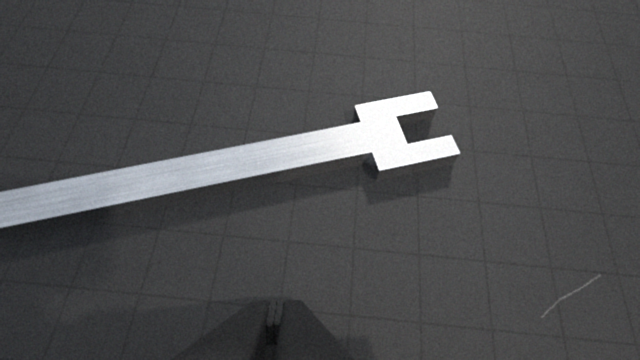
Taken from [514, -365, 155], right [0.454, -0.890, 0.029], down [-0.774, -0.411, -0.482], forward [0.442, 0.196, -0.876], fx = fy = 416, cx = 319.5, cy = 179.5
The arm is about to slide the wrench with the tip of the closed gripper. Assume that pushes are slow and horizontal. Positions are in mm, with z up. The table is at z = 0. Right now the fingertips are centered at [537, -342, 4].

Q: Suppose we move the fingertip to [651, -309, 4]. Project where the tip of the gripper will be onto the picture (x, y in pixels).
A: [334, 64]

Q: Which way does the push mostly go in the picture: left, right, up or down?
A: up

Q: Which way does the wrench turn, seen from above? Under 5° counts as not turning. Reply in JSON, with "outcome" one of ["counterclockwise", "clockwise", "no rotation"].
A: {"outcome": "counterclockwise"}
